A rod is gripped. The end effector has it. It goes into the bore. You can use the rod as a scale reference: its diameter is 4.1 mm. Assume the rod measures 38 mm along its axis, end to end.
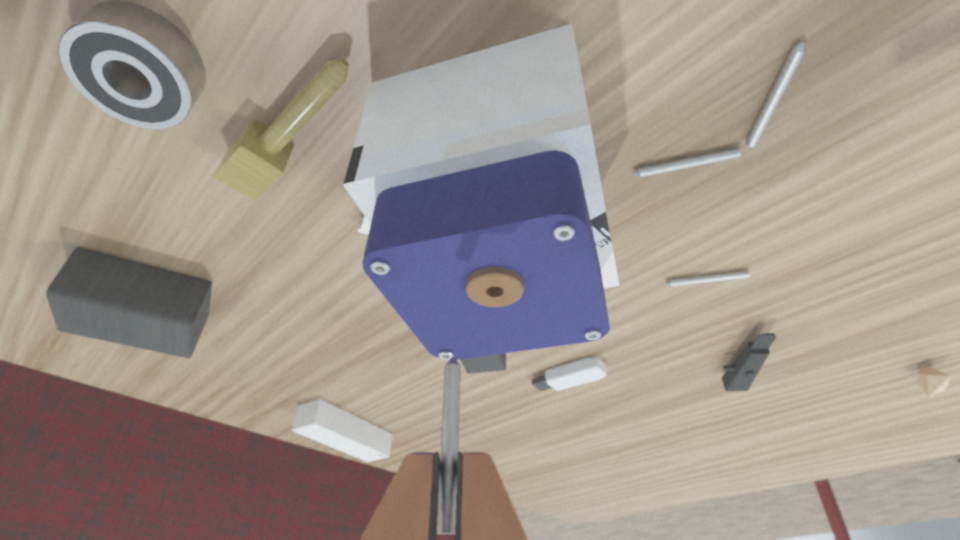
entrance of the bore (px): [494, 291]
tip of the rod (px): [453, 357]
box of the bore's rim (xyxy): [485, 286, 504, 297]
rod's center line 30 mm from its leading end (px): [448, 490]
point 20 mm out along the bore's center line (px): [494, 358]
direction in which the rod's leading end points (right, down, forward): [0.01, -0.87, 0.49]
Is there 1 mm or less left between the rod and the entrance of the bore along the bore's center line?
no
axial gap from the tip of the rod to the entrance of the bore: 20 mm
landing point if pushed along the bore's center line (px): [457, 292]
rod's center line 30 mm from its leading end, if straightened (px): [444, 485]
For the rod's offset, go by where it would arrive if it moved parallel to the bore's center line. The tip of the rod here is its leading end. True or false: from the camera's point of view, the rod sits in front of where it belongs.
False
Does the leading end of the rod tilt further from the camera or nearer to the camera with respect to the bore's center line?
nearer
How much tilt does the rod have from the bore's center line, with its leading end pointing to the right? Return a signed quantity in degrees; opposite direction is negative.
-1.1
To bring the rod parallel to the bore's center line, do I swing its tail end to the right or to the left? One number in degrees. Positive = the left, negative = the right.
1.1
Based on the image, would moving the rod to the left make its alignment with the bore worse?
Yes
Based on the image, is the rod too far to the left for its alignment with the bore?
Yes
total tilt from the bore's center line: 9.0°
